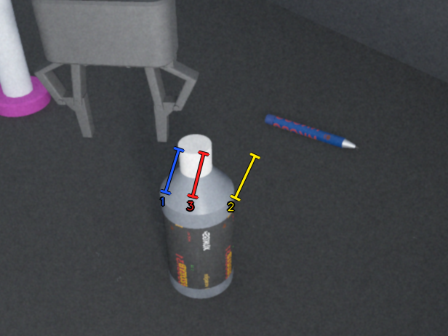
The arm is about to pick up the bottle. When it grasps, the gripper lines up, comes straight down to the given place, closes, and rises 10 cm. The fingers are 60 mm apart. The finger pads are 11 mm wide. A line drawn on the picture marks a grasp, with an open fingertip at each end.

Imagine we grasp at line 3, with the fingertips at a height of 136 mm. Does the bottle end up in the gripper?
Yes
